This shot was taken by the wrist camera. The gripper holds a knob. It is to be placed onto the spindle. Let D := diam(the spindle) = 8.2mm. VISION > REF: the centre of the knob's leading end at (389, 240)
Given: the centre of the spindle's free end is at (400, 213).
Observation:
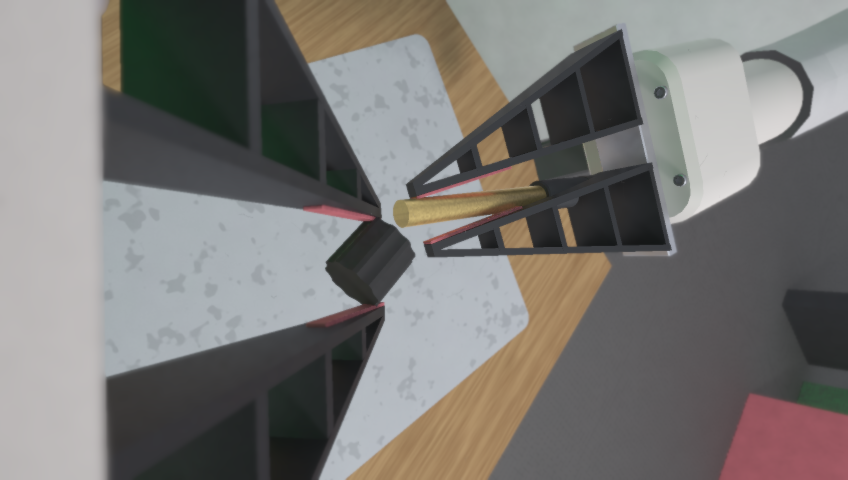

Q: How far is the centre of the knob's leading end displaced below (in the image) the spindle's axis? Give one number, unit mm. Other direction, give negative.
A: +7.2

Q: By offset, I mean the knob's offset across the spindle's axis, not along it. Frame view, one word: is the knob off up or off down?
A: down

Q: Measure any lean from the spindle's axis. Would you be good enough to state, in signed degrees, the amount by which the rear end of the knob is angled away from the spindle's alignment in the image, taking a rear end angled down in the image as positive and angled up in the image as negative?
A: +35°

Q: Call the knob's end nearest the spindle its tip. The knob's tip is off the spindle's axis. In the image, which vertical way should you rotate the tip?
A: Down

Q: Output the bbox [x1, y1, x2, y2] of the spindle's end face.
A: [392, 199, 409, 227]

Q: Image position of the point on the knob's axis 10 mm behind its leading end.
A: (367, 265)

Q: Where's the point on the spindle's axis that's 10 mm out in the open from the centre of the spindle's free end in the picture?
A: (371, 217)

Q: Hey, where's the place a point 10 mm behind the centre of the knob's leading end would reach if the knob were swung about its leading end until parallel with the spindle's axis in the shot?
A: (358, 245)

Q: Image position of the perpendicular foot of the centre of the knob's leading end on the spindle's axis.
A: (385, 215)

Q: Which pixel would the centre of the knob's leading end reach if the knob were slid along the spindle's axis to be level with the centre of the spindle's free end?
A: (404, 238)
